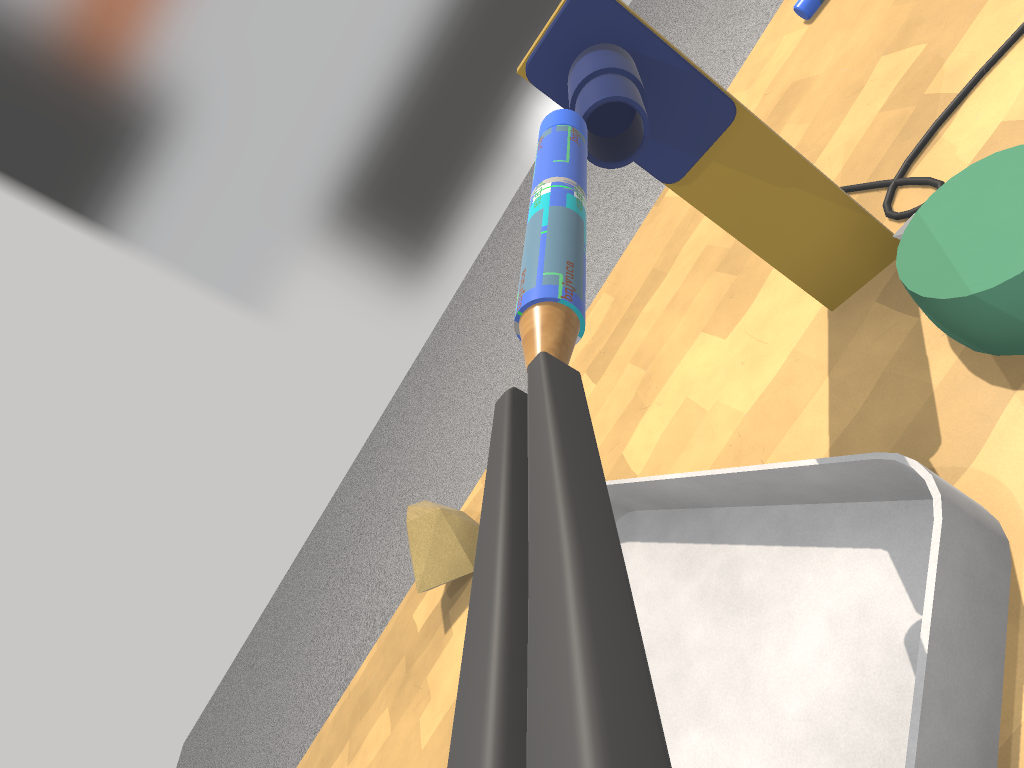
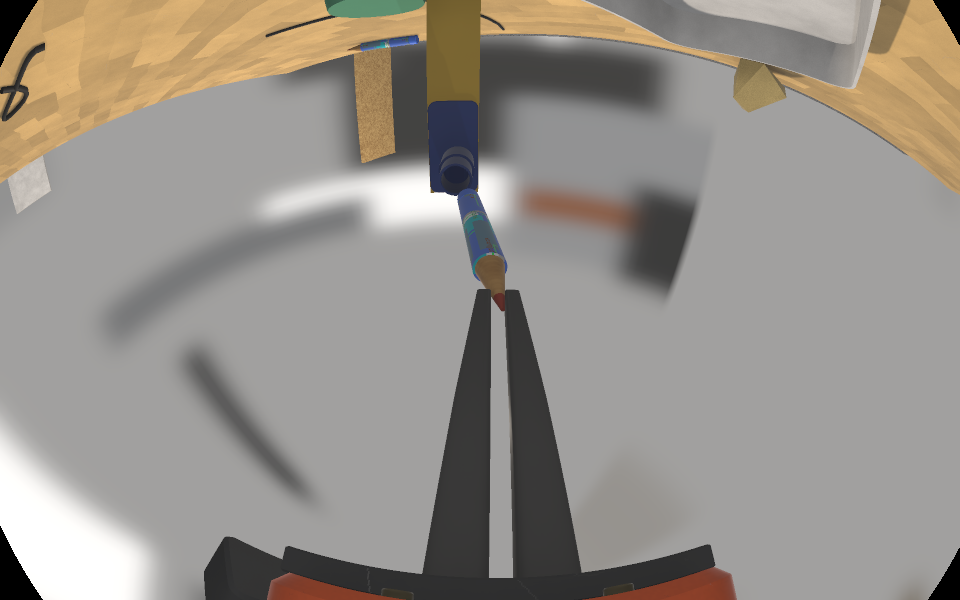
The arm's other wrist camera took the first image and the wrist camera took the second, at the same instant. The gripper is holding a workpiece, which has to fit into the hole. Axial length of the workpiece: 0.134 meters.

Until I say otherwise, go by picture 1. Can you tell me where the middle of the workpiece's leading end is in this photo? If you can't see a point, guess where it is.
(563, 131)
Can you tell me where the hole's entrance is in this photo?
(613, 133)
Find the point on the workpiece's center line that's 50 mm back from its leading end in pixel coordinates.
(557, 207)
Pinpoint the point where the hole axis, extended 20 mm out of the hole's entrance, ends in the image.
(618, 155)
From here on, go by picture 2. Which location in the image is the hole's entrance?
(455, 179)
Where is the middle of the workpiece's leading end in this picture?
(468, 198)
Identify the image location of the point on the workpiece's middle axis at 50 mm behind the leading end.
(476, 224)
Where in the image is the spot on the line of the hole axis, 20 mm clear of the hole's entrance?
(454, 187)
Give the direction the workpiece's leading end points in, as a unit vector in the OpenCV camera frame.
[-0.14, -0.56, 0.81]
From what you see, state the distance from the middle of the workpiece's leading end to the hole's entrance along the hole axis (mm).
0.8 mm
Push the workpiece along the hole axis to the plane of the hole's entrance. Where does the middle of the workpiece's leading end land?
(468, 198)
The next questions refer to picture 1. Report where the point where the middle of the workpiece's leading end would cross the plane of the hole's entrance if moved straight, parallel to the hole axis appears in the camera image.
(563, 130)
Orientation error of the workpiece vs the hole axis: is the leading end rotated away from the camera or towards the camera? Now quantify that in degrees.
Towards, 4°
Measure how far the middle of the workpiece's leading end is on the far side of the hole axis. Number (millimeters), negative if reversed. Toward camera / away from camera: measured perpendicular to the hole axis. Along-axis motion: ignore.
-4.0
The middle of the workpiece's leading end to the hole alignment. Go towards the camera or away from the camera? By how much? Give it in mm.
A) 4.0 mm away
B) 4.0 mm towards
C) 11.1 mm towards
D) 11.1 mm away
A
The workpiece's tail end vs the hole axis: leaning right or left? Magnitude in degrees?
Left, 3°
